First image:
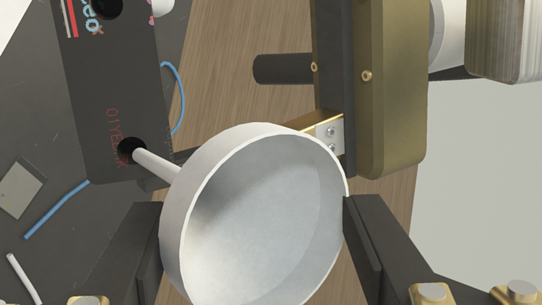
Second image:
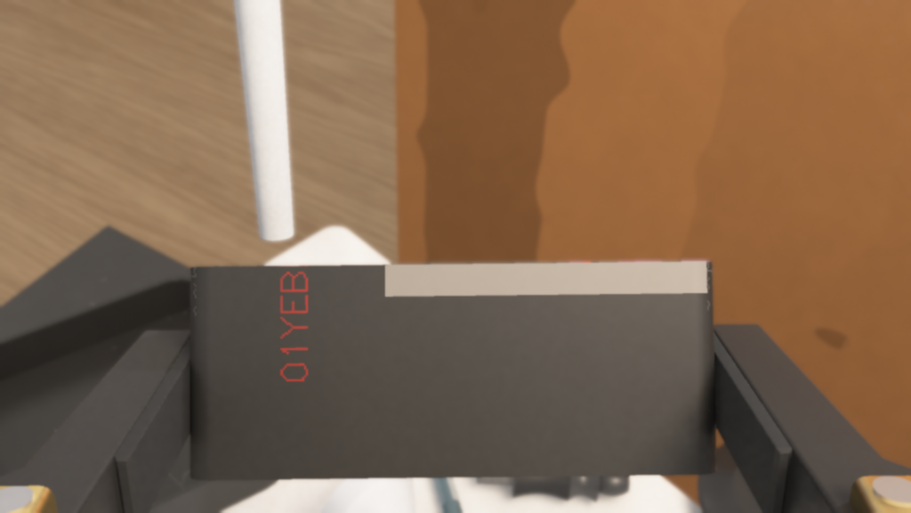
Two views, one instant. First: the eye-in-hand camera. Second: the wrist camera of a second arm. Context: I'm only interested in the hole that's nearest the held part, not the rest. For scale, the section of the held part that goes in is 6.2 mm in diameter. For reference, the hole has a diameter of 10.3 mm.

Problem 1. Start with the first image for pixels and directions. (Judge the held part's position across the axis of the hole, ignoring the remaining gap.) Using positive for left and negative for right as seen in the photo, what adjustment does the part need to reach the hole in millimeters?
+3 mm
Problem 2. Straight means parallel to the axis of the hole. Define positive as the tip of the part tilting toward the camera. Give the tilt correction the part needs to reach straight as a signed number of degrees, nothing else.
6
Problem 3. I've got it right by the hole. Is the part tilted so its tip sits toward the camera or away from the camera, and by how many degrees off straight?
Tip away from the camera, 6°
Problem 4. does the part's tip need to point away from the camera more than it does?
no
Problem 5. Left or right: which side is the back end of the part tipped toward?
Right
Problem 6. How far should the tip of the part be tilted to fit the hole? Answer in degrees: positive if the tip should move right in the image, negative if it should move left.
+23°
